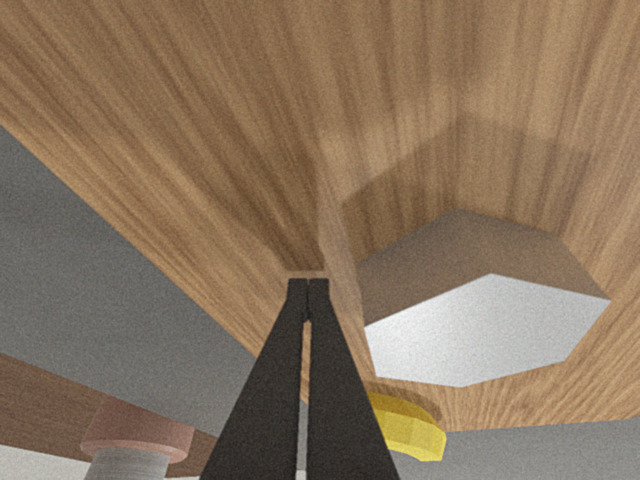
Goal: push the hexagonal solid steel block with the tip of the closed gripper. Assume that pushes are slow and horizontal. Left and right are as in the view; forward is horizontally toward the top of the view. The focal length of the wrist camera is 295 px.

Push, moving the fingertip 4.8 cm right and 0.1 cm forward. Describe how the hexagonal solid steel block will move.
It slides, and turns clockwise by about 15° (seen from above).
